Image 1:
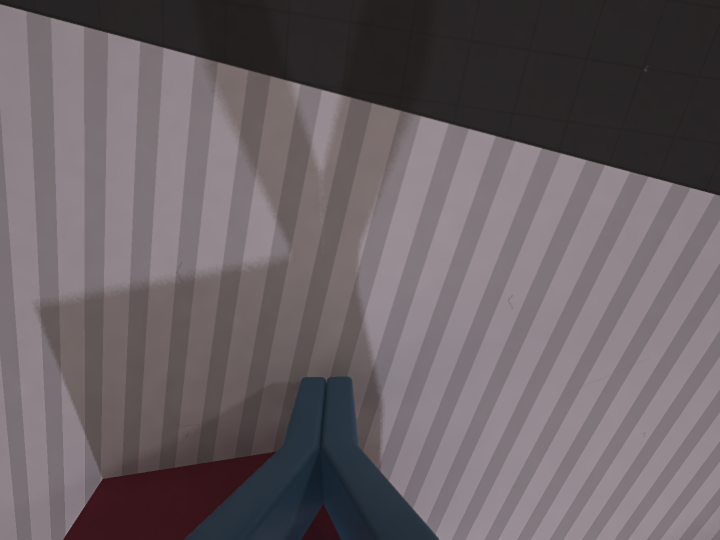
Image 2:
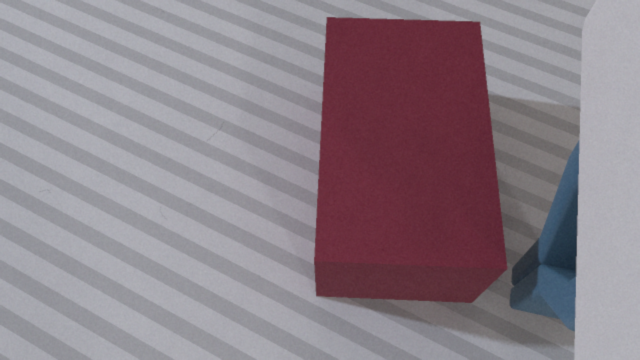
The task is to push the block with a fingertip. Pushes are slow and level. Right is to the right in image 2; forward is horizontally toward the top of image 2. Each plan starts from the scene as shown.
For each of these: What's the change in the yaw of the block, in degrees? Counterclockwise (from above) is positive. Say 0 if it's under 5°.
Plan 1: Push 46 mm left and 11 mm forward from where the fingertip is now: -27
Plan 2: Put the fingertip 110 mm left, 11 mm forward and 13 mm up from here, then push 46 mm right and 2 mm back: 24
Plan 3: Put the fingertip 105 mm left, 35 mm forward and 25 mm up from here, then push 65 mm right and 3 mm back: 37
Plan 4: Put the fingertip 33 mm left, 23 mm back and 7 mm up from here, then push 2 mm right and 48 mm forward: 13
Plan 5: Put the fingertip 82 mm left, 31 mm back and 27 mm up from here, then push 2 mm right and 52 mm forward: -14
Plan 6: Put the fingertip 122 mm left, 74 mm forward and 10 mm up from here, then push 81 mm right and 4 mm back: -40
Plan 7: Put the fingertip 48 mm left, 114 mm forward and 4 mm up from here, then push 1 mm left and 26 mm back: 0
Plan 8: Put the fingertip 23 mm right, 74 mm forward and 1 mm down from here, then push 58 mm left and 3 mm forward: 21
